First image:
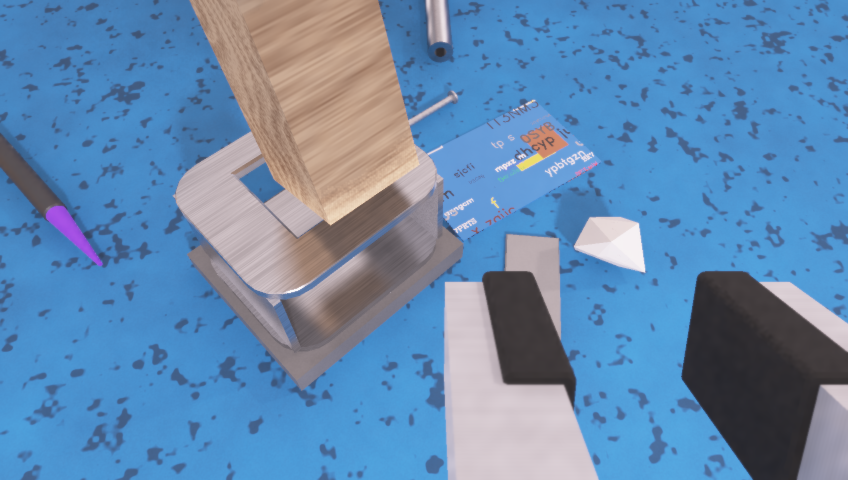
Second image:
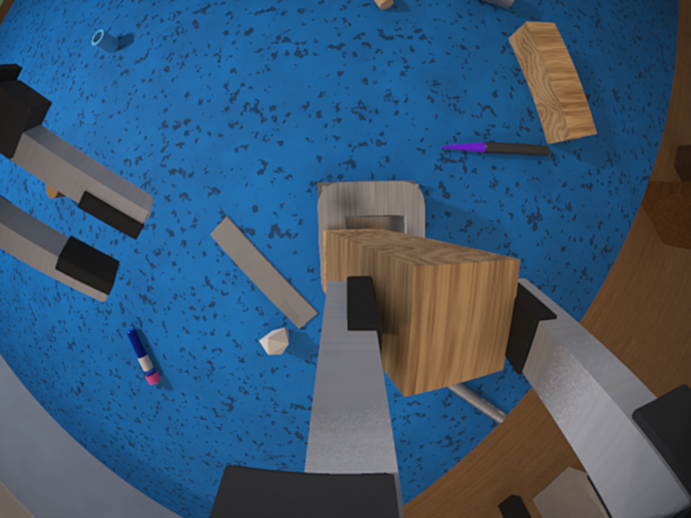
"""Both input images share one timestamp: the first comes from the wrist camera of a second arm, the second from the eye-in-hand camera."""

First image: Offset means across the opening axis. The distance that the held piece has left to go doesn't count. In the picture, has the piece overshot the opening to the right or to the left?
It has overshot to the right.

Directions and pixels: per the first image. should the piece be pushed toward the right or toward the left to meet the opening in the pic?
toward the left

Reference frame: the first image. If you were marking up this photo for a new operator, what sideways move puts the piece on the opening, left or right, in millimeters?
Left, 13.2 mm

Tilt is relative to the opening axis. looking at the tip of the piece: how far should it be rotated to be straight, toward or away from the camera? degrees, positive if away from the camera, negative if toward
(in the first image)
+13.6°

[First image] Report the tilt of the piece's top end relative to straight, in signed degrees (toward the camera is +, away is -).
-13.6°

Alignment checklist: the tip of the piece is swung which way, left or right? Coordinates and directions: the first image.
right

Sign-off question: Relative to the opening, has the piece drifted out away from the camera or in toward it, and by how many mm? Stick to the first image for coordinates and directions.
In toward the camera, 10.3 mm

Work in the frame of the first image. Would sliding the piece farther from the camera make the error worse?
No

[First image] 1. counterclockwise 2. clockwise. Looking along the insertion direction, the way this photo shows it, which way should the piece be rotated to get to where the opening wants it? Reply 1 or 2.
1
